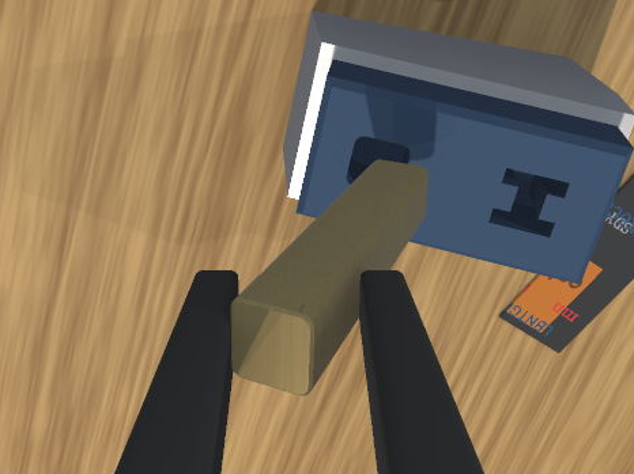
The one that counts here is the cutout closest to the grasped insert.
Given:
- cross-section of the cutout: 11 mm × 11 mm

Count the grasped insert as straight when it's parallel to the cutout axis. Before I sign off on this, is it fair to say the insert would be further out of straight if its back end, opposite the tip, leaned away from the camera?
No
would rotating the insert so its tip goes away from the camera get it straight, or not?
no
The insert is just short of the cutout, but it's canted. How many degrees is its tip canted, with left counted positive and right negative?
-15.3°
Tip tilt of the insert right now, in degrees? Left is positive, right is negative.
-15.3°
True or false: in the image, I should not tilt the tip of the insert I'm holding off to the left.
False
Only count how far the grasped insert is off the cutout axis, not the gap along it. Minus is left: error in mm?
4.1 mm
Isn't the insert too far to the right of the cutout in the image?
Yes
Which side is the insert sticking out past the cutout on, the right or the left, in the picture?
right
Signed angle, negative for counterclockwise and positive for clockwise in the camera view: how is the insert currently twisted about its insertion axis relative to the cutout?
-11.3°
